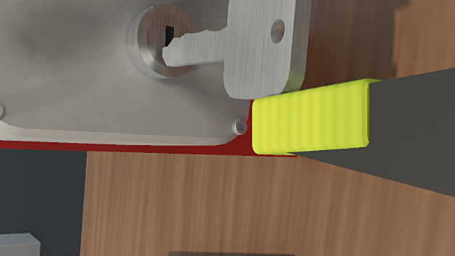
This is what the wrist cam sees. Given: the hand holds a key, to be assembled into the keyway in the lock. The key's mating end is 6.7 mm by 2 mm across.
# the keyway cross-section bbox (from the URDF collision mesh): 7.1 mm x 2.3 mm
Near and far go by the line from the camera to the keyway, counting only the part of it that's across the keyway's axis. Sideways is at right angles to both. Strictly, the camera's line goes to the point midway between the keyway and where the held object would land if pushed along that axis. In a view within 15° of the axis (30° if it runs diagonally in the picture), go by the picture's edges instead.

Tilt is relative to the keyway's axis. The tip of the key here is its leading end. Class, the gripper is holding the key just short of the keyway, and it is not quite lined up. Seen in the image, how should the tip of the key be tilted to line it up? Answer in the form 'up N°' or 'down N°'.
down 2°

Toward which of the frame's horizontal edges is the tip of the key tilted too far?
Toward the top edge

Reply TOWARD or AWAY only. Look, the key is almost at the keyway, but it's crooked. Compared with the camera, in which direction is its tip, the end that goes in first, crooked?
AWAY

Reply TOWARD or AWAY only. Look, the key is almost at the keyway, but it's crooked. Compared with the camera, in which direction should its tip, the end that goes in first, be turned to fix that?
TOWARD

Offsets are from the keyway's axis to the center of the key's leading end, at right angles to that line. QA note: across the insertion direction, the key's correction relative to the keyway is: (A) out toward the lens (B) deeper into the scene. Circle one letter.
B

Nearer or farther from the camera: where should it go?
farther
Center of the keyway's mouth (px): (169, 40)
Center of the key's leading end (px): (166, 52)
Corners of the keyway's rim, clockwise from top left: (165, 25), (173, 26), (173, 56), (164, 54)
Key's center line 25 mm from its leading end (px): (215, 44)
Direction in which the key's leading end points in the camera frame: [-0.46, -0.13, 0.88]
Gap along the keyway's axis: 2.3 mm
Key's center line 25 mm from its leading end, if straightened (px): (228, 36)
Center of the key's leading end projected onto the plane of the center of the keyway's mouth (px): (161, 53)
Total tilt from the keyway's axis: 8°
